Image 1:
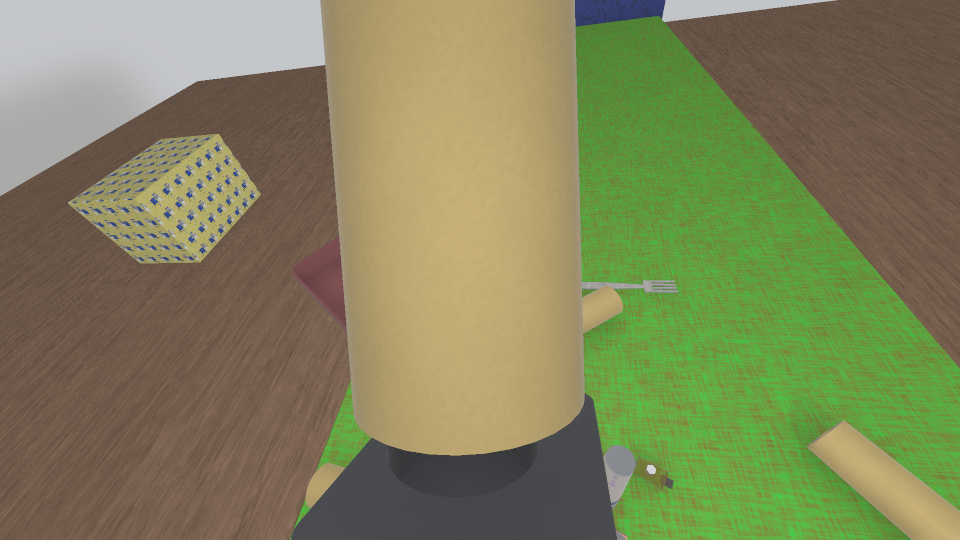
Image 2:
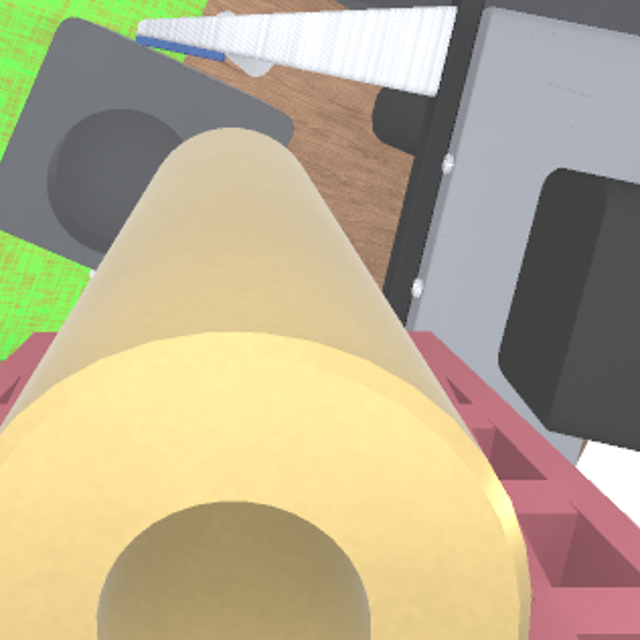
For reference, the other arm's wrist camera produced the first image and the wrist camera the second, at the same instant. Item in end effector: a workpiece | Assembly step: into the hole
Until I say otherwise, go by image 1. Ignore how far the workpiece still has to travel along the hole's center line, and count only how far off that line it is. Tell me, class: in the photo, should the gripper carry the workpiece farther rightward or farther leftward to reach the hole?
It should carry it farther leftward.
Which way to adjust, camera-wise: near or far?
Far.
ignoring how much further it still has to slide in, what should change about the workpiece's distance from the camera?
make it farther
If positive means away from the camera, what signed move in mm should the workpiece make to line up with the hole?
+26 mm
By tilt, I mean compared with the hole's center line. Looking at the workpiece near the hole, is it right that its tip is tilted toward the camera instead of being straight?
Yes
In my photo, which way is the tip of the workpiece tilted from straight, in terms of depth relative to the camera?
Toward the camera
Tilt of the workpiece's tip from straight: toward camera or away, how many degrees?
Toward, 4°
